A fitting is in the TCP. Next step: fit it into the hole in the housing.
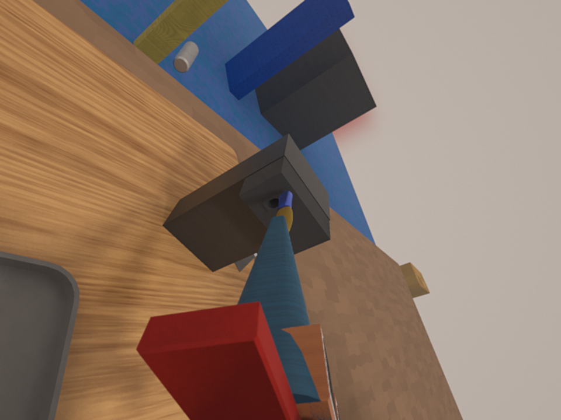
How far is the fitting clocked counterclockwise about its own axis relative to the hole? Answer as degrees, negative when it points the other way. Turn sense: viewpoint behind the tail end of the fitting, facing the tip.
-3

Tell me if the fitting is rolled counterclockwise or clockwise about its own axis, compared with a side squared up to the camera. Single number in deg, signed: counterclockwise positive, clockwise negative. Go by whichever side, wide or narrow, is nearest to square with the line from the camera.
36

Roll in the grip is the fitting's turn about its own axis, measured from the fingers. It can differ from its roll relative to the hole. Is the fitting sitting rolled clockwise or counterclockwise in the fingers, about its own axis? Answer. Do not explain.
Counterclockwise

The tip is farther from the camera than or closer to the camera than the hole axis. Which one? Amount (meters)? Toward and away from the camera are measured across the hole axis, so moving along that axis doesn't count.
0.010 m closer

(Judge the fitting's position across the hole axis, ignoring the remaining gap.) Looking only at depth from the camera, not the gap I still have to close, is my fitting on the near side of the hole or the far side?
It's on the near side.

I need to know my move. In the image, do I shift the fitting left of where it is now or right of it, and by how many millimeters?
Left of it, 6 mm

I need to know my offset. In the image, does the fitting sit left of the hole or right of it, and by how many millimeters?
Right of it, 6 mm
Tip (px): [286, 193]
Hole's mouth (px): [274, 203]
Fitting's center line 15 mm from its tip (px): [284, 209]
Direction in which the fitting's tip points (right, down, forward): [0.08, -0.61, 0.79]
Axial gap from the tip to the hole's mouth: 0.002 m
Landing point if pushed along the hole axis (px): [286, 192]
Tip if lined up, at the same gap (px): [273, 205]
